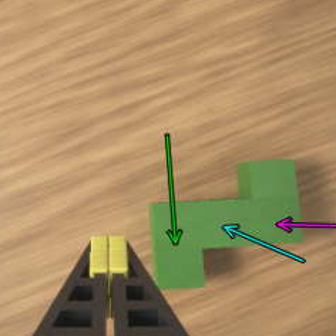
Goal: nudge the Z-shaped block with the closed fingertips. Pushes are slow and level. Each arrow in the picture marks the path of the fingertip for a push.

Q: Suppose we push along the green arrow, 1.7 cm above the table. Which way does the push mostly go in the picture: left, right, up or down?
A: down

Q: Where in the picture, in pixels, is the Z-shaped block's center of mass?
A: [221, 221]

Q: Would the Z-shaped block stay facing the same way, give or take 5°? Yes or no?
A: No
